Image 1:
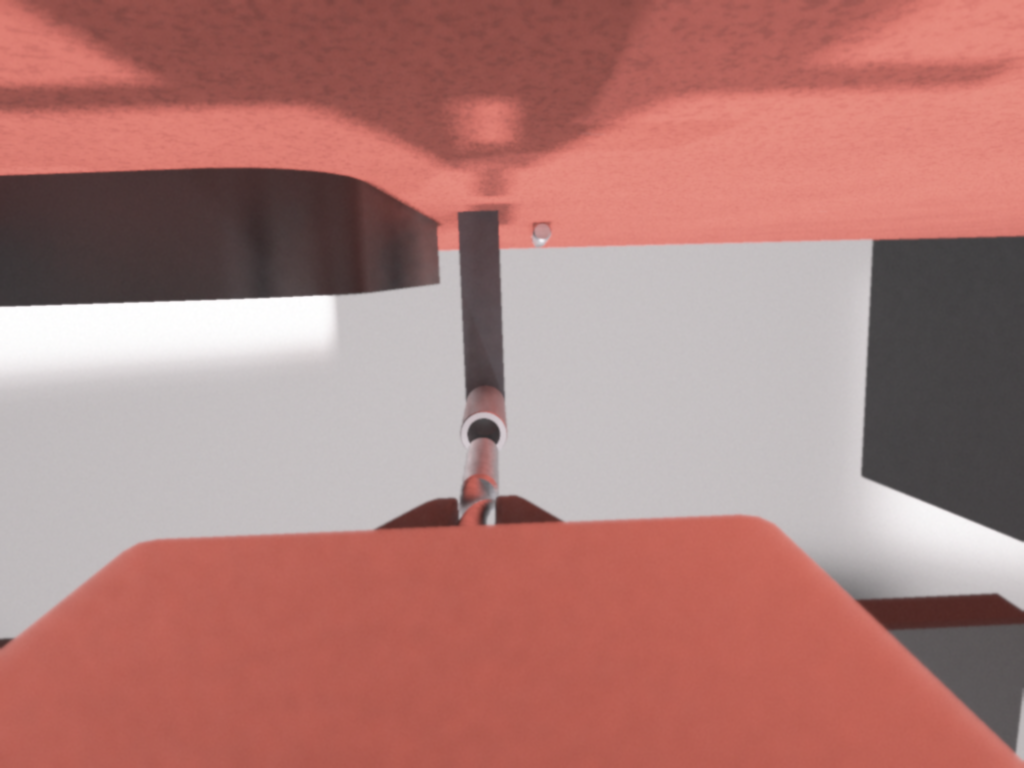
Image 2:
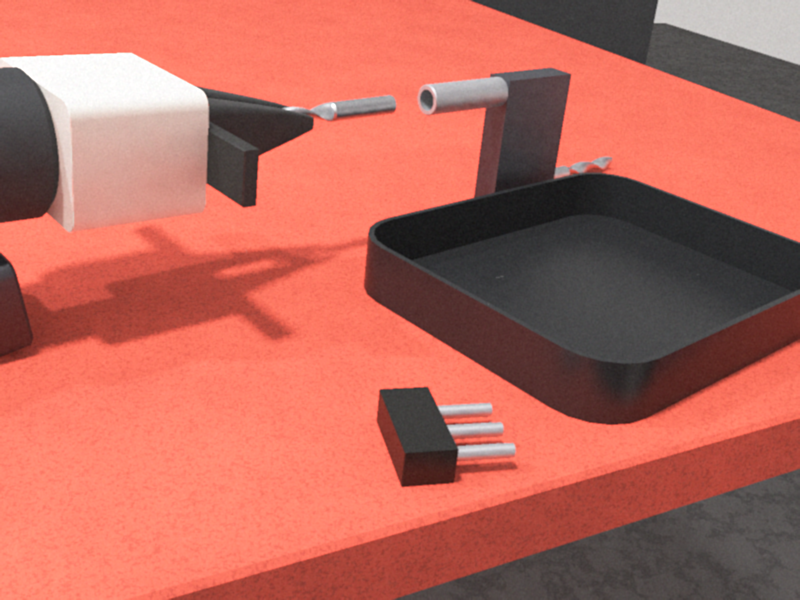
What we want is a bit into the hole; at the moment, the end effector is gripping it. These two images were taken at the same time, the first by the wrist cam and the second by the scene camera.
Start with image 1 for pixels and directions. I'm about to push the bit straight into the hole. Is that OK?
Yes. It's lined up and straight, so slide it straight in.

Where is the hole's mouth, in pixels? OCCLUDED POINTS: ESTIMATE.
(483, 434)

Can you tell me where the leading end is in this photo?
(482, 452)

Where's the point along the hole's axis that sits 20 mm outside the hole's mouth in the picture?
(482, 451)

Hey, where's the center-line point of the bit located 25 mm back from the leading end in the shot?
(480, 480)

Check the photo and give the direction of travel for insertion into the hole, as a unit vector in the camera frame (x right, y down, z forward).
[-0.03, -0.16, 0.99]

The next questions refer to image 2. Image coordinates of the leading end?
(392, 104)

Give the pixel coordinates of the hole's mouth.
(426, 100)

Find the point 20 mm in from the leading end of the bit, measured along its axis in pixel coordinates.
(356, 108)

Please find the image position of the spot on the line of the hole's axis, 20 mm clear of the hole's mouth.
(393, 104)

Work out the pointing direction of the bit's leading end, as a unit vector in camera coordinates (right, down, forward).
[0.77, -0.22, 0.60]

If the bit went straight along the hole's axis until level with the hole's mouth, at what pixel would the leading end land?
(426, 100)

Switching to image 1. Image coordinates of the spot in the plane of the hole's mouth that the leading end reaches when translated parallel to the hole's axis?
(483, 434)

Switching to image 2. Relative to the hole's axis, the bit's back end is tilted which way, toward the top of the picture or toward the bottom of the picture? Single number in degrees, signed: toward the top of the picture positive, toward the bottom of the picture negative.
-0.2
